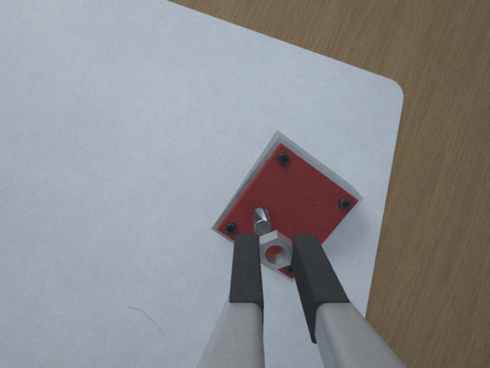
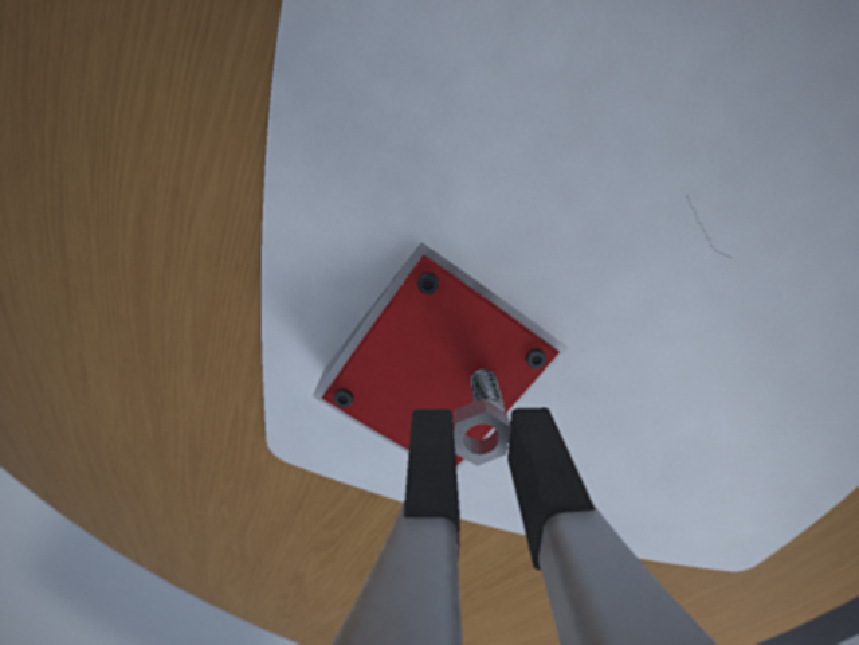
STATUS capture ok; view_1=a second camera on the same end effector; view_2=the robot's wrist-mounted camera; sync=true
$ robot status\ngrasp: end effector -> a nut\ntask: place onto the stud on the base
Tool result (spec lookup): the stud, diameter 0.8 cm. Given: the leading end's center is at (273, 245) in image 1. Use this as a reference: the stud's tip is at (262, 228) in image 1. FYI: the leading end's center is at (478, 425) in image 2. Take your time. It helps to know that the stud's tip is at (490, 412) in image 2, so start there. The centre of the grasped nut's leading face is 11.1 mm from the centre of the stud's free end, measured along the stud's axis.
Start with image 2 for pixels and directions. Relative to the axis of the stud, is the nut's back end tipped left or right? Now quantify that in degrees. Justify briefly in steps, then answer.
Leading end at (478, 425)
10 mm back along its center line: (482, 446)
If it were straight, that would be at (482, 449)
The difference has a component of 0.6 px right
At about 4.48 px/mm, that's 0.6 / 4.48 = 0.1 mm
Its back end leans asin(0.1 / 10) = 1° that way, so its leading end points left
So: 1° right
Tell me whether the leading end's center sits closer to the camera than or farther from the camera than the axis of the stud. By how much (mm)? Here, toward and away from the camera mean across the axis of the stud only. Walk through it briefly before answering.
Image 2: leading end at (478, 425), stud at (490, 412)
Image 1: leading end at (273, 245), stud at (262, 228)
Let g be the gap along the axis, d the offset away from image 2's camera, and s the offset to the right in image 2
s ≈ -3.3 mm
In image 2 it looks 2.6 mm out along the axis: 0.53 g + 0.85 d + 0.02 s = 2.6
In image 1 it looks 7.7 mm out along the axis: 0.39 g - 0.92 d + 0.04 s = 7.7
Solving: g = 11.1 mm, d = -3.8 mm
So: 3.8 mm closer
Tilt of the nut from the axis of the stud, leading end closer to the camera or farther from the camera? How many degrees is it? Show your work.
If it were straight, the nut would be seen about 33° from end-on
It's seen about 30° from end-on
Its back end leans 33 - 30 = 3° closer to the camera, so its leading end points farther from the camera
So: 3° farther
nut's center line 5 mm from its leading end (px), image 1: (275, 252)
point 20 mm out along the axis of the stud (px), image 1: (265, 248)
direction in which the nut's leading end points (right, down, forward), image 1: [0.01, -0.29, 0.96]
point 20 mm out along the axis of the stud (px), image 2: (498, 457)
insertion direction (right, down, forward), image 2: [0.01, -0.35, 0.94]
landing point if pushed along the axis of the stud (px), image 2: (475, 402)
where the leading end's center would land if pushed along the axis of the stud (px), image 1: (271, 234)
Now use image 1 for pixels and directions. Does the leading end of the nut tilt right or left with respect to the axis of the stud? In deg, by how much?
1° right
